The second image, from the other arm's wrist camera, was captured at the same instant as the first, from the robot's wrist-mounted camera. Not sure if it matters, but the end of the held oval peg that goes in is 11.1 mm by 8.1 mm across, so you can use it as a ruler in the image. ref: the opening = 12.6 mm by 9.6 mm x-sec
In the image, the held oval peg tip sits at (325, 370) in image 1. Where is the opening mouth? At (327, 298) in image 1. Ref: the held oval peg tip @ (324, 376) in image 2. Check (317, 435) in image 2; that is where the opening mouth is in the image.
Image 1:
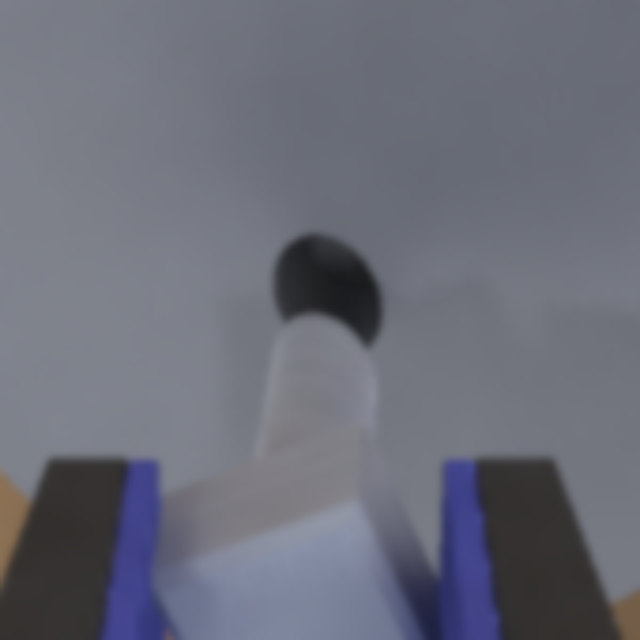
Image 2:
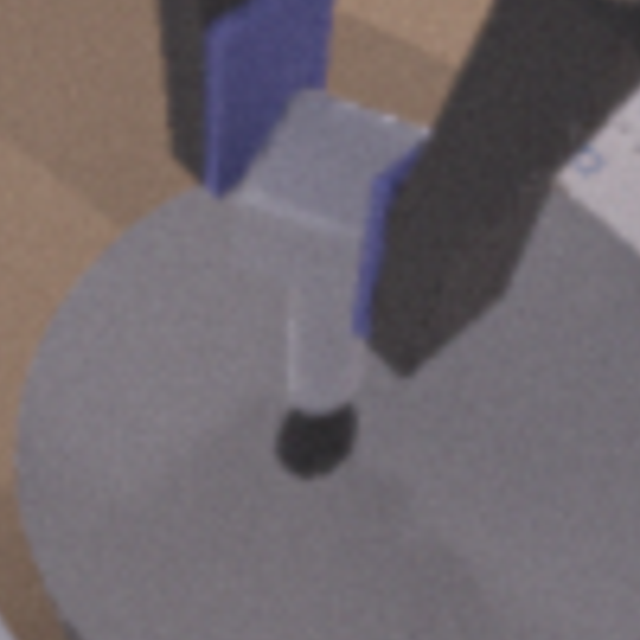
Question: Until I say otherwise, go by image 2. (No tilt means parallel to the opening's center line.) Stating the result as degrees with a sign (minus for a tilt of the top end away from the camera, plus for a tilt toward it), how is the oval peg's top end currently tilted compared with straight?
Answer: +2°
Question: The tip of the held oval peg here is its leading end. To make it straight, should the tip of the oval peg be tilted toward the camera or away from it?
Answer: The tip should be tilted 2° toward the camera.
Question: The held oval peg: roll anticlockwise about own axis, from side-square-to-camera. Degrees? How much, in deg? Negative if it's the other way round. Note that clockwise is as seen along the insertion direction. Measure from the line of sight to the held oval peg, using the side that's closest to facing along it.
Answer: -19
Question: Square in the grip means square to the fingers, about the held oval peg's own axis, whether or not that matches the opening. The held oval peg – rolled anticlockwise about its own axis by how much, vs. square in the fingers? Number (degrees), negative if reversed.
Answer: +24
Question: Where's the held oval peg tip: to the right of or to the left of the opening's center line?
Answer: Right
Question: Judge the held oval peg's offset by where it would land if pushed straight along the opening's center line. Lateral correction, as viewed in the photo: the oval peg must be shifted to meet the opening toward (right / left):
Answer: Left
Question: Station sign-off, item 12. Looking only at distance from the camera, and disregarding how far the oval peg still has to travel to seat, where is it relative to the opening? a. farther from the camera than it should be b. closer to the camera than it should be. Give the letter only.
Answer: b
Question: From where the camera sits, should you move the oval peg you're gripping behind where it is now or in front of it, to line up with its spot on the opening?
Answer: Behind
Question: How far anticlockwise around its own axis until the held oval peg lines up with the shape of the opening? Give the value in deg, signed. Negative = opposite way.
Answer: -2
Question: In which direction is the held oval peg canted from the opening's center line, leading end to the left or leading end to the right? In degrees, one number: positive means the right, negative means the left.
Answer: -4
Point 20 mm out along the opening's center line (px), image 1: (297, 398)
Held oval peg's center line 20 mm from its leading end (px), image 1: (312, 480)
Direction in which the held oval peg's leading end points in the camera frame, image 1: [0.06, -0.51, 0.86]
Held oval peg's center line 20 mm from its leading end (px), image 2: (330, 285)
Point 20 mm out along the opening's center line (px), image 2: (309, 348)
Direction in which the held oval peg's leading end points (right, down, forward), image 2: [-0.03, 0.59, 0.81]
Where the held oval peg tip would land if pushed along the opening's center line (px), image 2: (329, 441)
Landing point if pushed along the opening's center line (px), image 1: (347, 294)
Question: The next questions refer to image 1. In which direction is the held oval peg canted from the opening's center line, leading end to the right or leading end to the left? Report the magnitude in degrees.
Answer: 4 deg left
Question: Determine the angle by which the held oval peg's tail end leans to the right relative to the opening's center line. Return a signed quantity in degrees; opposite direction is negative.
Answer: +4
